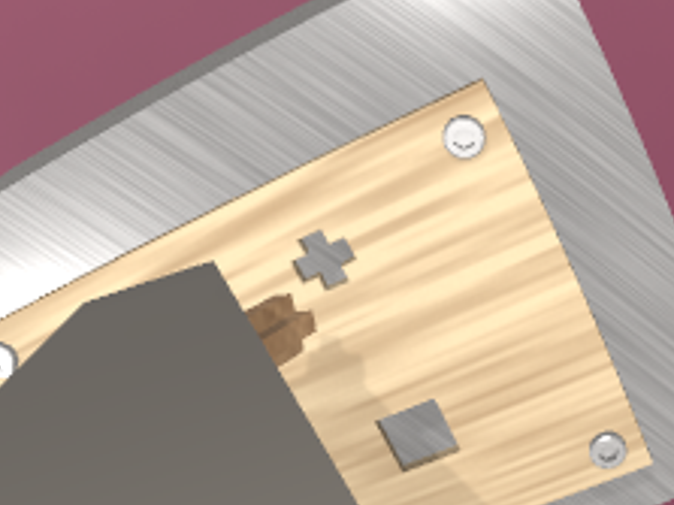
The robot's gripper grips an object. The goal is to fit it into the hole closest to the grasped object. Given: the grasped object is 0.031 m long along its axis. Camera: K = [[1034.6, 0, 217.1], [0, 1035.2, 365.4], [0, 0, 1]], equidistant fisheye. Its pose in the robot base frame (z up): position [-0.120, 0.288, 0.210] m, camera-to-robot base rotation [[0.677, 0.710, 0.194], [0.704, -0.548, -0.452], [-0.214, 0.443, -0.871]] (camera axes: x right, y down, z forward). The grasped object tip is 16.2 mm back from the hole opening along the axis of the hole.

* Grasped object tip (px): (289, 323)
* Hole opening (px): (323, 261)
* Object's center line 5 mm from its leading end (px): (269, 334)
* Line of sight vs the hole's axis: 21.8 degrees
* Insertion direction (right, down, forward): [0.21, -0.44, 0.87]
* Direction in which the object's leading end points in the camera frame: [0.54, -0.32, 0.78]
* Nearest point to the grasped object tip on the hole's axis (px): (307, 307)
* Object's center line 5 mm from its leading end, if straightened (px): (282, 339)
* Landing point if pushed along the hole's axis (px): (306, 275)

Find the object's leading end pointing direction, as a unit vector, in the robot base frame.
[0.29, 0.20, -0.94]

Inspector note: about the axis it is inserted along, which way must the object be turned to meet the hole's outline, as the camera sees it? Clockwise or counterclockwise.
counterclockwise

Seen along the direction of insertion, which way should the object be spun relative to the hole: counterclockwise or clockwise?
It should be spun counterclockwise.

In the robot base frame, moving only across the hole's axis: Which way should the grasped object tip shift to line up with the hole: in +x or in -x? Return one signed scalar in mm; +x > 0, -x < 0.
0

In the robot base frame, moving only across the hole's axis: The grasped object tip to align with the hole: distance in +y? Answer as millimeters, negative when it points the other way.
3

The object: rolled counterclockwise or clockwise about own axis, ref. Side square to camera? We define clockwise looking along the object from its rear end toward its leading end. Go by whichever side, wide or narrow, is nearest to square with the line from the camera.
Clockwise

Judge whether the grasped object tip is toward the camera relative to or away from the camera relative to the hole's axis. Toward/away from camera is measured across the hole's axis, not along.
Away

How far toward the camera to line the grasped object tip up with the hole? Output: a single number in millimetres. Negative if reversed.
3

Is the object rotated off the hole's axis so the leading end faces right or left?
Right

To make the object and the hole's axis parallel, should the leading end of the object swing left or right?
Left
